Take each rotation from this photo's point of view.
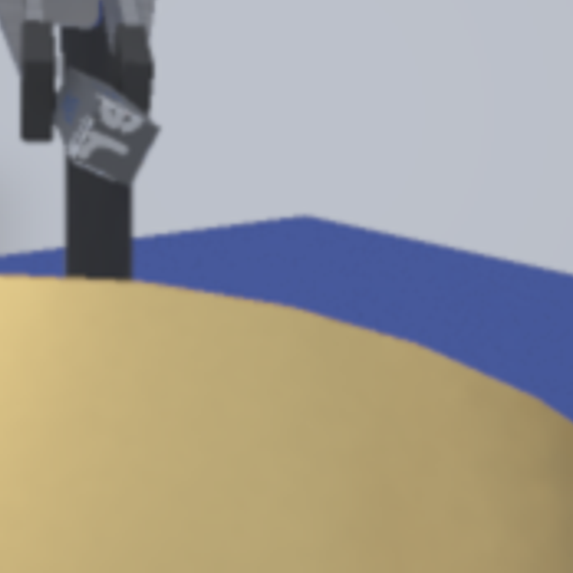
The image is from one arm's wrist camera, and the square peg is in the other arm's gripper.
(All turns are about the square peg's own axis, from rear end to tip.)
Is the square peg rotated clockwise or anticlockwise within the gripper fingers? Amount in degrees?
clockwise, 24 degrees
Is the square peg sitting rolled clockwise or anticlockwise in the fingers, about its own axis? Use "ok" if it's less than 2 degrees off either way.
clockwise
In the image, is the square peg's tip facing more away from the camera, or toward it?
toward
